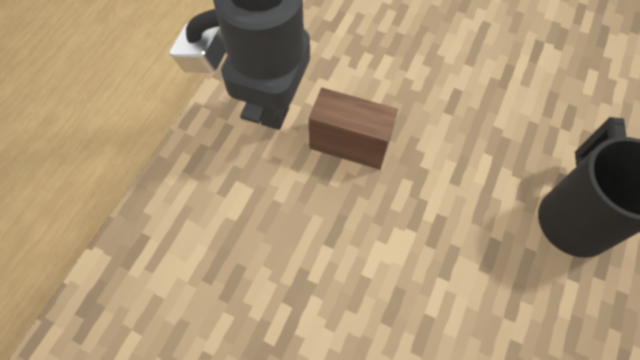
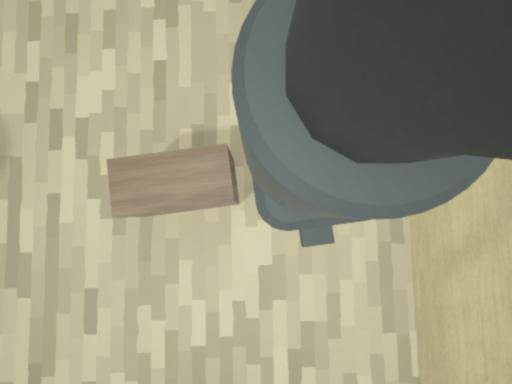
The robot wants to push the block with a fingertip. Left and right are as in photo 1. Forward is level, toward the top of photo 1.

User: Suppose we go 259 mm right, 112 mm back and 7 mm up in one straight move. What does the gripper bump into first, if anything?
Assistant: The block
